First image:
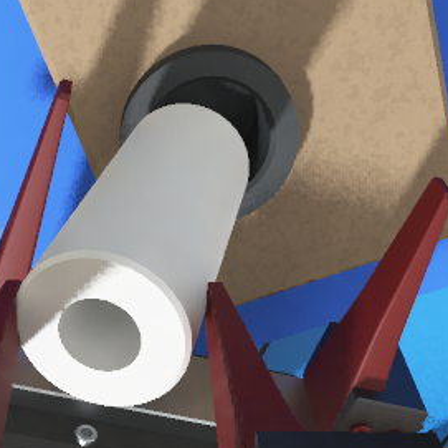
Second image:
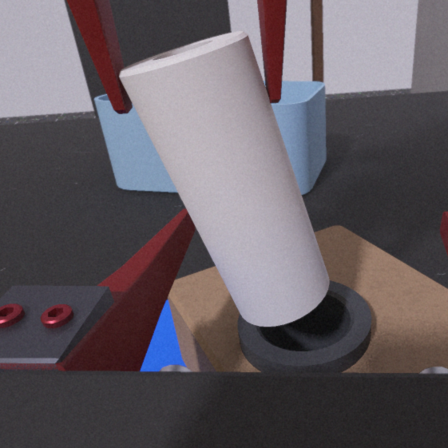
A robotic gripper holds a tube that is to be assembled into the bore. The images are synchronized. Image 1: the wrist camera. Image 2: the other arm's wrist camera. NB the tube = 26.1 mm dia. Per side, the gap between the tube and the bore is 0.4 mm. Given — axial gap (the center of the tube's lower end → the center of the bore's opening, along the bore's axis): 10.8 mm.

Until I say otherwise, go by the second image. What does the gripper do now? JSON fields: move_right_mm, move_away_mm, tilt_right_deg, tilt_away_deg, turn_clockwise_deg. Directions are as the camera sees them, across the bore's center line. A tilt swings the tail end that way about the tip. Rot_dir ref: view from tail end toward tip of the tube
{"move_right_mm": 5.6, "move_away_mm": 1.9, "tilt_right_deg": 15, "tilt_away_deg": 3, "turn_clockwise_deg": 0}
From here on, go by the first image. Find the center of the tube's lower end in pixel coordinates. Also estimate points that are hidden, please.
(186, 166)
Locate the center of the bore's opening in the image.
(209, 143)
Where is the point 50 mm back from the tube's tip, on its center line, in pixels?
(124, 287)
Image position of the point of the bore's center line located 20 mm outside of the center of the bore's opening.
(219, 179)
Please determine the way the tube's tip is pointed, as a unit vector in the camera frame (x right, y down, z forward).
[0.24, -0.53, 0.81]
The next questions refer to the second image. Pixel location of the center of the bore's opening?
(305, 315)
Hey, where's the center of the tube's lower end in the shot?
(283, 290)
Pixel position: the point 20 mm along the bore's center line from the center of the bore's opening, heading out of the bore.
(302, 257)
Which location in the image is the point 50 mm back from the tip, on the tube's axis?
(211, 117)
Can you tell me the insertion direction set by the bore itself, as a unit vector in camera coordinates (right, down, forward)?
[0.01, 0.89, 0.46]
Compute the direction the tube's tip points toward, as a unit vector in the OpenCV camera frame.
[0.25, 0.82, 0.52]
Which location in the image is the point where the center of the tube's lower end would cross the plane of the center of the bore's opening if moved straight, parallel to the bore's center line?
(286, 321)
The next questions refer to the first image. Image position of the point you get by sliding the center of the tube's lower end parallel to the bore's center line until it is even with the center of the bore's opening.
(182, 148)
